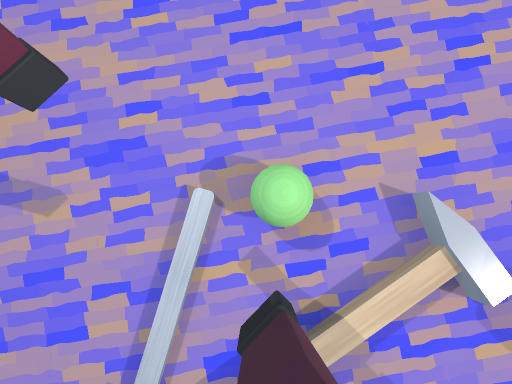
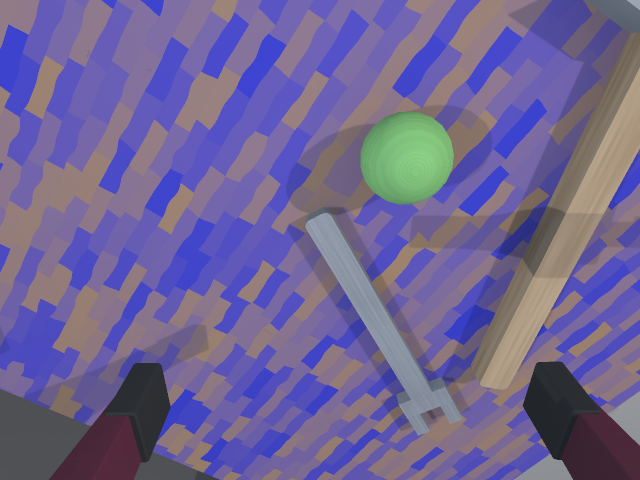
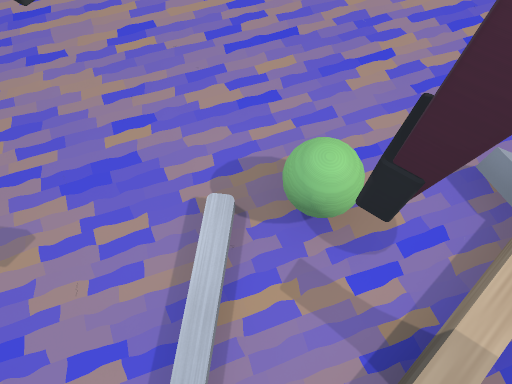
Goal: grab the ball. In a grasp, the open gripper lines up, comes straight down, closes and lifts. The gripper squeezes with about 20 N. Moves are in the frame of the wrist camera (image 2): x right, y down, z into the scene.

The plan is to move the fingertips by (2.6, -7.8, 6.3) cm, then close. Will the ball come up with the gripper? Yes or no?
Yes
